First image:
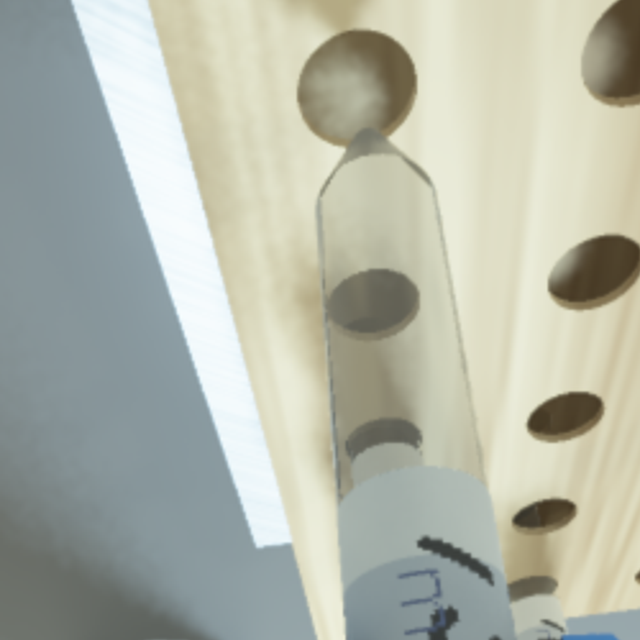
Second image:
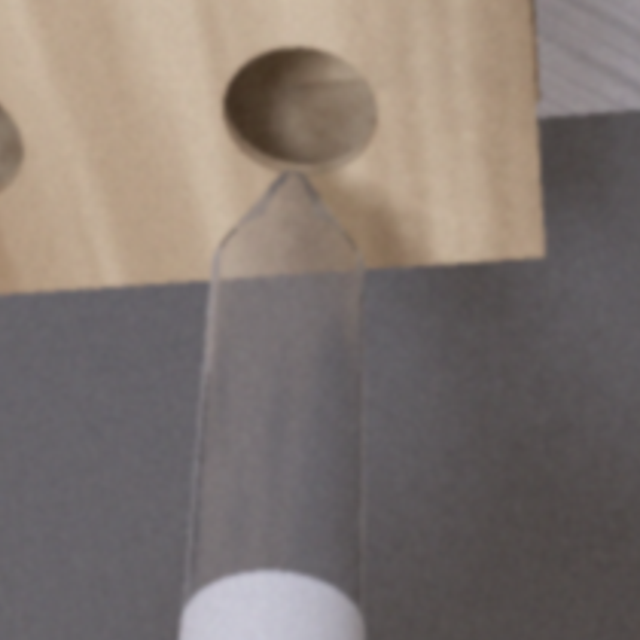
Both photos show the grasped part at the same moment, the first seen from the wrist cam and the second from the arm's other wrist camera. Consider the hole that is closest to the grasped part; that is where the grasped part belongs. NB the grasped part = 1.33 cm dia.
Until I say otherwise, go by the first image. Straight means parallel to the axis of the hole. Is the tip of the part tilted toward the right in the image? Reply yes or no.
yes
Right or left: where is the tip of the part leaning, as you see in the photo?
right
